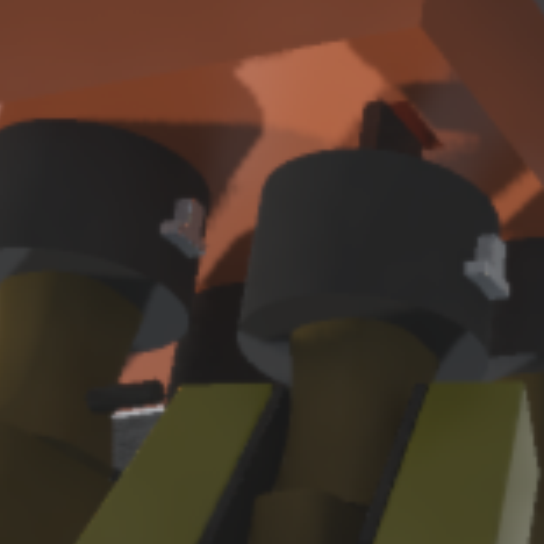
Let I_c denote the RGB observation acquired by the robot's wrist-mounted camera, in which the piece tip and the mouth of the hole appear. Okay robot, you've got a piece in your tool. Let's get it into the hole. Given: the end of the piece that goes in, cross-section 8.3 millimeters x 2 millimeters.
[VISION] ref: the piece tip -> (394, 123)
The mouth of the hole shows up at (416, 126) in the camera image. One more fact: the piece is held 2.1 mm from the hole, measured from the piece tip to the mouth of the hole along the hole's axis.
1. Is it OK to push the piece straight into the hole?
Not yet. Shift the piece 0.0021 m right and 0.0030 m farther from the camera. Then push it straight in.
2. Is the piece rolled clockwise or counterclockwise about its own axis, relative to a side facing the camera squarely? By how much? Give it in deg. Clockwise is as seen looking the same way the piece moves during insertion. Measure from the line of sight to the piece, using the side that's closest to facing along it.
Counterclockwise, 33 deg
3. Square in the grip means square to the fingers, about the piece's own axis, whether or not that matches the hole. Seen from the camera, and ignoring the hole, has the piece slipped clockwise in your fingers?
No
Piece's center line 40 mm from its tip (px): (349, 485)
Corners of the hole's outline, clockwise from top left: (385, 103), (406, 100), (445, 147), (425, 150)
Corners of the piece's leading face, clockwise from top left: (365, 102), (382, 99), (421, 143), (405, 146)
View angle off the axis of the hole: 55 deg
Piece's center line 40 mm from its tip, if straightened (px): (349, 485)
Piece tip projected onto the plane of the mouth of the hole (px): (396, 106)
